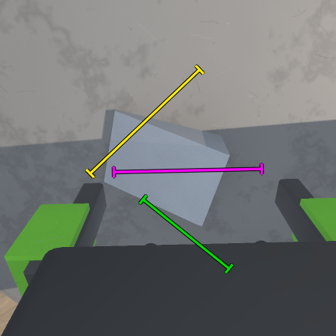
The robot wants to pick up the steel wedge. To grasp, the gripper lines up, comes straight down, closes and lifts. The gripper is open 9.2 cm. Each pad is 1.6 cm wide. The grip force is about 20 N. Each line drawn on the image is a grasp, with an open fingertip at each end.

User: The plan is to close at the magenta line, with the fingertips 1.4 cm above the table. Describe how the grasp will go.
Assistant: It slips out of the fingers as they lift.
